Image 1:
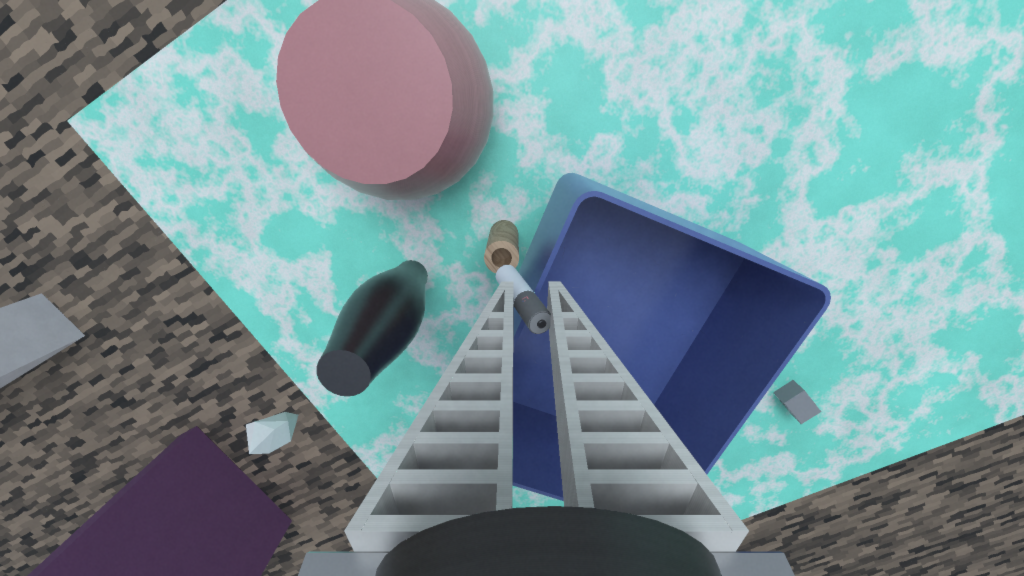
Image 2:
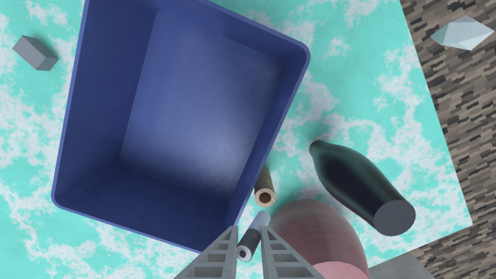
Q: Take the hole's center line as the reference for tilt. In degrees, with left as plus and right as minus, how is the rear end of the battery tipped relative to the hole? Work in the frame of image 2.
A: +18°

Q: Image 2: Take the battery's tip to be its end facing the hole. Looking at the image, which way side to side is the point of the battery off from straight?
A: Right

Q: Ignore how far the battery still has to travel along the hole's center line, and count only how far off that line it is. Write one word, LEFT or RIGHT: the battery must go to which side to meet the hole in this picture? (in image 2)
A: RIGHT

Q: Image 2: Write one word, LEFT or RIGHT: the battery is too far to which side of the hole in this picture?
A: LEFT

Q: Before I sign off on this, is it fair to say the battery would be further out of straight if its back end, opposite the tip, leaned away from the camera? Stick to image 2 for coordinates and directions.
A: No

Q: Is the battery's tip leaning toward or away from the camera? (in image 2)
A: It's leaning away from the camera.
